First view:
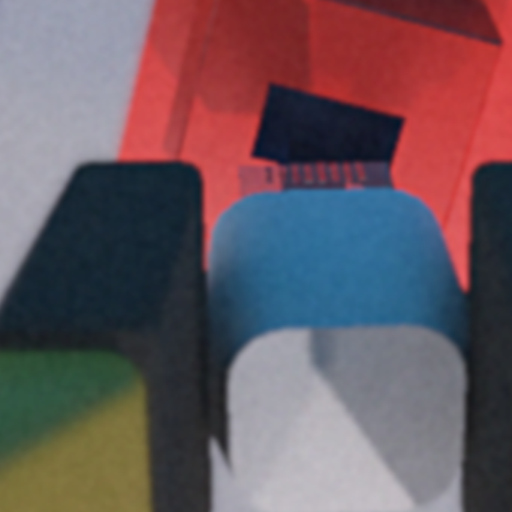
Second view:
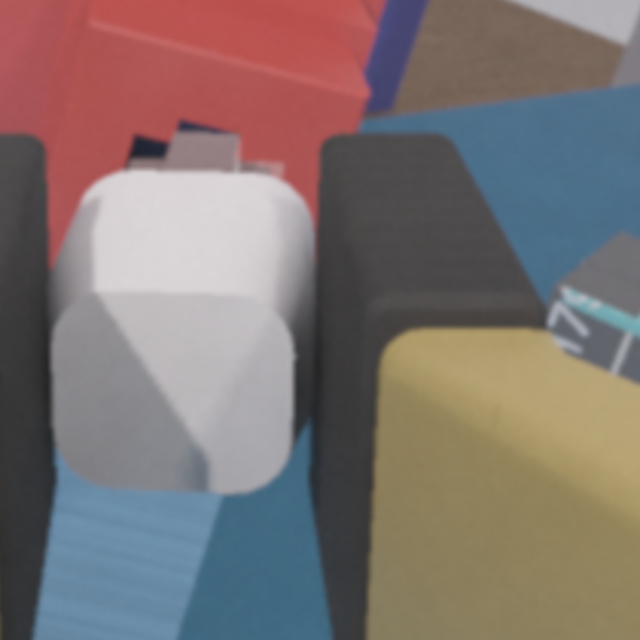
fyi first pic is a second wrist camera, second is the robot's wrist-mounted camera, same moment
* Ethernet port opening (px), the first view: (327, 137)
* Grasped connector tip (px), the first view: (313, 202)
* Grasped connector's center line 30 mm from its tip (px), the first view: (342, 393)
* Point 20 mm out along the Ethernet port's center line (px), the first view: (325, 220)
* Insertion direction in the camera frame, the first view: [0.00, -0.32, 0.95]
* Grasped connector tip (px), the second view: (206, 200)
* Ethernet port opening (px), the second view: (192, 188)
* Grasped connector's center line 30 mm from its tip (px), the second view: (176, 367)
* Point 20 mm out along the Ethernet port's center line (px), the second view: (193, 285)
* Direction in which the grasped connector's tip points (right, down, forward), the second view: [0.07, -0.29, 0.96]
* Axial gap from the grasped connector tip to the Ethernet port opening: 9.4 mm
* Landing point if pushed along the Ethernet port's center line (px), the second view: (204, 160)
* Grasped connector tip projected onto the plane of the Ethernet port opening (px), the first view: (315, 164)

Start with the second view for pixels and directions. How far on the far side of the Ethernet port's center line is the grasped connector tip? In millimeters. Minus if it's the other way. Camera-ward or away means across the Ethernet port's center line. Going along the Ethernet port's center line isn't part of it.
-2.4

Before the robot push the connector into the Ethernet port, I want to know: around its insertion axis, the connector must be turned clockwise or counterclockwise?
Clockwise

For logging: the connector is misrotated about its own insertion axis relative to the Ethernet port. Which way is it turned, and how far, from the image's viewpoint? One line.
counterclockwise 15 degrees

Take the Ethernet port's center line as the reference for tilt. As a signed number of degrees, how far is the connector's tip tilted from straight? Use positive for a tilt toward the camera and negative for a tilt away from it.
-2°

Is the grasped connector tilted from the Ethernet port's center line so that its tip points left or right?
Right

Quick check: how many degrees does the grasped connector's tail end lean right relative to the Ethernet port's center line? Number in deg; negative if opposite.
-4

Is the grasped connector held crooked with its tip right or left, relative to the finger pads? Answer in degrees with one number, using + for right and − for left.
+4

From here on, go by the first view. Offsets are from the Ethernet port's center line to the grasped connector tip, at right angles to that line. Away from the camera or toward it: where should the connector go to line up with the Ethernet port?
Toward it

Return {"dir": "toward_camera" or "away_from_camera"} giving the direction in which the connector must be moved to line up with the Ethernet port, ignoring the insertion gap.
{"dir": "toward_camera"}

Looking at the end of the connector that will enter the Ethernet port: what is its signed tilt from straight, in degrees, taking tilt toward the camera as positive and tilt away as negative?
2°

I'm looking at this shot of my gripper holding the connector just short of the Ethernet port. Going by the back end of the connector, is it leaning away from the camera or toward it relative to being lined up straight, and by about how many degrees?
Away from the camera, 2°

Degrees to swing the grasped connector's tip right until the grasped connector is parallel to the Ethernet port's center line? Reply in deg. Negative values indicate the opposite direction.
+4

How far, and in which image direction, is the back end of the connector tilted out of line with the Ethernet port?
4° to the right
